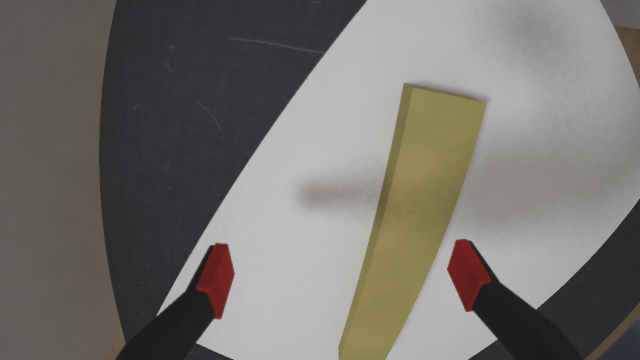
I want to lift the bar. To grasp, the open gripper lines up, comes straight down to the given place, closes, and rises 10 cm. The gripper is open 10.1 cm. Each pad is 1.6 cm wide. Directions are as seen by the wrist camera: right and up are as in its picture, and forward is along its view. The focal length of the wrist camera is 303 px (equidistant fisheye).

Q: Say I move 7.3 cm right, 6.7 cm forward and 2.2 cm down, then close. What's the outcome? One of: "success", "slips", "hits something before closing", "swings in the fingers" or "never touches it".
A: hits something before closing
